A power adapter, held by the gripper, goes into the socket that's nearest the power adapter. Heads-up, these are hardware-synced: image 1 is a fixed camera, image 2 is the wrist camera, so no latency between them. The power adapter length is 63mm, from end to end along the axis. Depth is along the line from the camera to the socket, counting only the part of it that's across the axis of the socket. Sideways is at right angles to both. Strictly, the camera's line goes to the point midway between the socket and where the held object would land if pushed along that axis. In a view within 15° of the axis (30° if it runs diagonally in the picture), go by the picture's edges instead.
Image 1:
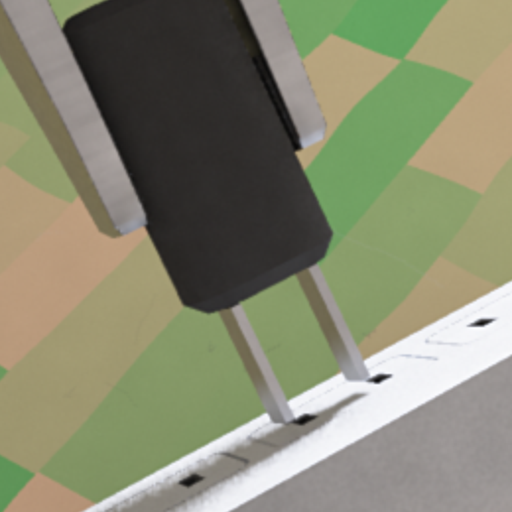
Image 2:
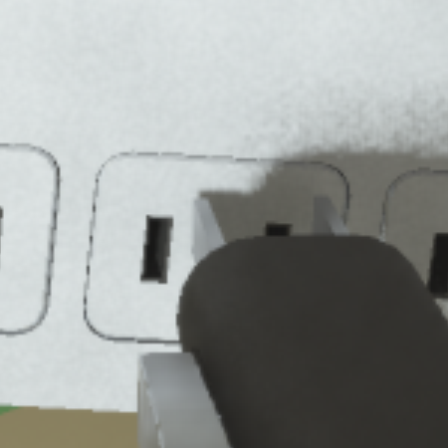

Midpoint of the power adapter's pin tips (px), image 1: [322, 401]
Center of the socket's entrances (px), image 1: [341, 398]
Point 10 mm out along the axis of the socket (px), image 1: [312, 337]
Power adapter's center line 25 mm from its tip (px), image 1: [246, 243]
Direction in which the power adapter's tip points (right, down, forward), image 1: [0.41, 0.90, 0.12]
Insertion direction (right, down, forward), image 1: [0.41, 0.90, 0.12]
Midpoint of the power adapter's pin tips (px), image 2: [258, 223]
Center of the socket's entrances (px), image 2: [215, 253]
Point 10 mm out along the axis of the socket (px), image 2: [232, 295]
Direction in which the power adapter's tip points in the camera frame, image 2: [-0.02, -0.23, 0.97]
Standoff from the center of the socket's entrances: 1.8 mm
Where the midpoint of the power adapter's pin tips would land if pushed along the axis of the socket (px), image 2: [255, 216]
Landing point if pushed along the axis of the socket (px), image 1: [327, 412]

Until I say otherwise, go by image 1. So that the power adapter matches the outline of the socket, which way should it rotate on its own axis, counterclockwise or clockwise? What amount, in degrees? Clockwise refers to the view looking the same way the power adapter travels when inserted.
5 degrees clockwise

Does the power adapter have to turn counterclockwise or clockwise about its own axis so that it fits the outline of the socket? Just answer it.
Clockwise

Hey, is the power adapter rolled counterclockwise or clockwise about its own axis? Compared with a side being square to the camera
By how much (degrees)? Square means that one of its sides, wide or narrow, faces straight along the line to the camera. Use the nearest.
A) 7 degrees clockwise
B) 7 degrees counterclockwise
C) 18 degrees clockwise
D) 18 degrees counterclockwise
D

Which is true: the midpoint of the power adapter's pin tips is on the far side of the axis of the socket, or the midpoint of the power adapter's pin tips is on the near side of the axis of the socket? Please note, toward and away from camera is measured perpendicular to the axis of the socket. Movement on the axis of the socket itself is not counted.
Near side

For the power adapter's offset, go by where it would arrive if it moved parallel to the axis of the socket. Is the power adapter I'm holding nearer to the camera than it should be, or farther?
It's nearer than it should be.

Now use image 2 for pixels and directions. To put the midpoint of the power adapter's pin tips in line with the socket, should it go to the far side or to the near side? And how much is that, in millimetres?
2.2 mm to the far side

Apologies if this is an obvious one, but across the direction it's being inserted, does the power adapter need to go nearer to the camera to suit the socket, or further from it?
further
